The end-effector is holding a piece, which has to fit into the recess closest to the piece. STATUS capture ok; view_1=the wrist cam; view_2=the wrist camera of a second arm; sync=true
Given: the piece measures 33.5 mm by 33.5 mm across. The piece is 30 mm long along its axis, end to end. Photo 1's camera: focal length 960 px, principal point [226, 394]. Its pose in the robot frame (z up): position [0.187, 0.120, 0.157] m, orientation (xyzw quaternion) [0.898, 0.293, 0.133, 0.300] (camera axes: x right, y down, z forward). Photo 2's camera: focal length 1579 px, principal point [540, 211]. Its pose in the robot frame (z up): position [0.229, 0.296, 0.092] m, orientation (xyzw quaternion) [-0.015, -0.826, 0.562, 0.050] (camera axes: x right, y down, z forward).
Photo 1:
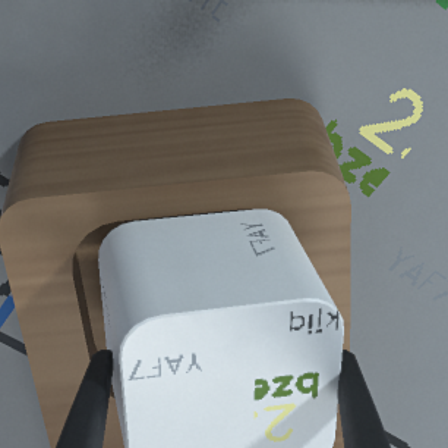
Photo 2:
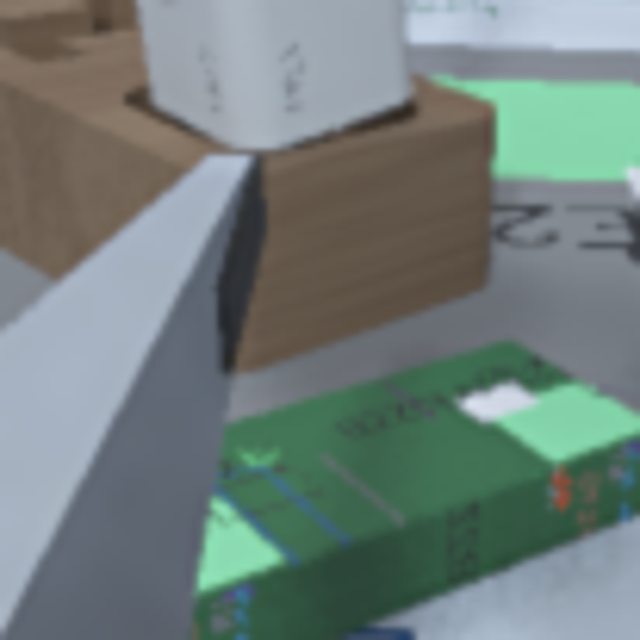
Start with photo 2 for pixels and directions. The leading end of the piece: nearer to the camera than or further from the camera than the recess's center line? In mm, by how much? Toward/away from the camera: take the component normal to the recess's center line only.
4 mm nearer
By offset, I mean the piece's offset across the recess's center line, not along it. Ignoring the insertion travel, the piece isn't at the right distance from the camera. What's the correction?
Move it farther from the camera.
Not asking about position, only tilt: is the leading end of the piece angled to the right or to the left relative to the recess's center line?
right
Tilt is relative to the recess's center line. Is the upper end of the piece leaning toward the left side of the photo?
Yes
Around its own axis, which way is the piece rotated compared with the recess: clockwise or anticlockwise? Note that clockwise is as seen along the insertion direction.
clockwise
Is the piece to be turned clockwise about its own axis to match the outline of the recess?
no
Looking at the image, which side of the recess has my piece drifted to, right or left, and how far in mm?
Right, 2 mm
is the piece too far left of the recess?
no
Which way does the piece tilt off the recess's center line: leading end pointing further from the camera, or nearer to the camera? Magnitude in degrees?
5° further
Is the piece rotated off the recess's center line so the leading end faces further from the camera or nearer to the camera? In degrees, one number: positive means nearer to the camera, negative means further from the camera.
-5
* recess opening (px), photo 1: [192, 314]
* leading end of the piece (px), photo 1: [198, 301]
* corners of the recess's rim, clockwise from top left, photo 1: [62, 226], [298, 203], [304, 389], [99, 409]
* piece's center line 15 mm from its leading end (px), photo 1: [215, 348]
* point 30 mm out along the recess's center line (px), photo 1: [198, 420]
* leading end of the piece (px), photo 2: [282, 96]
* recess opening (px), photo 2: [273, 103]
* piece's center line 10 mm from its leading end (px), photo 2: [275, 38]
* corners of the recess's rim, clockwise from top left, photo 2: [100, 94], [293, 56], [444, 113], [247, 161]
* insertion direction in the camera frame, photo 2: [-0.06, 0.93, 0.36]
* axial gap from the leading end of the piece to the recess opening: 3 mm
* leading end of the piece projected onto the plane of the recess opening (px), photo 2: [282, 111]
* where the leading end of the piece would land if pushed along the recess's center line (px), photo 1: [197, 292]
